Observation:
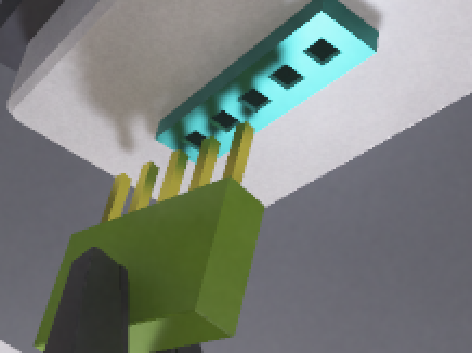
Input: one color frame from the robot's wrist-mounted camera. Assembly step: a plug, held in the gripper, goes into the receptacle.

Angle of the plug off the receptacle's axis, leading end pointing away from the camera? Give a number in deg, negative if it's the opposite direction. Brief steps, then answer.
If it were straight, the plug would be seen about 53° from end-on
It's seen about 54° from end-on
Its tail end leans 54 - 53 = 1° farther from the camera, so its leading end points closer to the camera
Final answer: -1

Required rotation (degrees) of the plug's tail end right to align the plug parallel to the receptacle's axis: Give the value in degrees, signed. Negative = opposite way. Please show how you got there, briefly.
Leading end at (180, 154)
30 mm back along its center line: (139, 292)
If it were straight, that would be at (147, 292)
The difference has a component of 8.1 px left
At about 5.83 px/mm, that's 8.1 / 5.83 = 1.4 mm
Its tail end leans asin(1.4 / 30) = 3° that way, so its leading end points right
Final answer: +3

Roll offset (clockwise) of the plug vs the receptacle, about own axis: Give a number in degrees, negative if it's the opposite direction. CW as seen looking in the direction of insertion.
+10

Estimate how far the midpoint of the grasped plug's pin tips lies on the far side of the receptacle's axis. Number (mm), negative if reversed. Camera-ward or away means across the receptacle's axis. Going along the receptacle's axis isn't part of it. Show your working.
Leading end at (180, 154), receptacle at (254, 100)
Gap along the axis ≈ 0.9 mm
Pushed straight in, it lands at (181, 150)
Its miss has a component of 63.3 px farther from the camera
Scale that way ≈ 3.63 px/mm
Offset = 63.3 / 3.63 = 17.4 mm
Final answer: +17.4

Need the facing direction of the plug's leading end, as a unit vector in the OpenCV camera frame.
[0.26, -0.86, 0.43]

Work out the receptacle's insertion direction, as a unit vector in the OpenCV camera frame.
[0.22, -0.87, 0.45]

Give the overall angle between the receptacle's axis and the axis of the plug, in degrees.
3°
